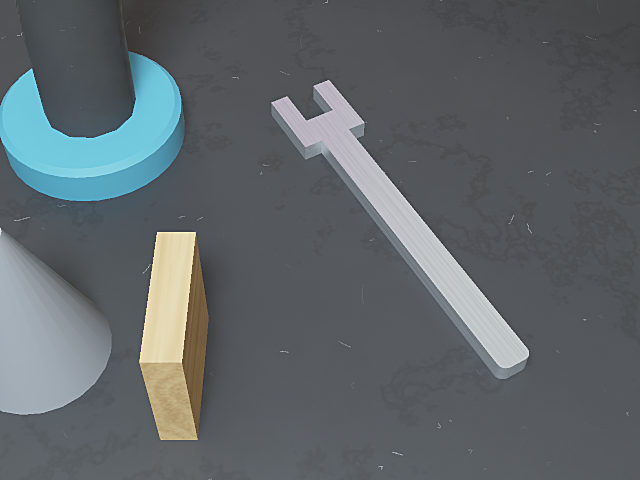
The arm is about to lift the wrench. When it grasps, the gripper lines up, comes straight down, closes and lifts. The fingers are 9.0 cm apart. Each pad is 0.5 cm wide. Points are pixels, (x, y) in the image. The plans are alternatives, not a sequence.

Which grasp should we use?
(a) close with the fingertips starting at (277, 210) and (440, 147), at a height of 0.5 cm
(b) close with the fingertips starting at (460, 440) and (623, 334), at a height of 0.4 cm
(a)

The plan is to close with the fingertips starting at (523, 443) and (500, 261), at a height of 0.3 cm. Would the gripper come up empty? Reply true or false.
true

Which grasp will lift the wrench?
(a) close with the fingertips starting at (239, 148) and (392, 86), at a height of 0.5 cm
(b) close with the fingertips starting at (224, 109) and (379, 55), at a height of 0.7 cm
(a)

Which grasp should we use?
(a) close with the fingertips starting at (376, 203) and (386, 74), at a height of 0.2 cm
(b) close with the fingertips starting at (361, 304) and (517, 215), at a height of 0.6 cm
(b)

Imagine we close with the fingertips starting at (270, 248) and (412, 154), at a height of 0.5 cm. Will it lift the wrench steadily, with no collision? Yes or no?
Yes
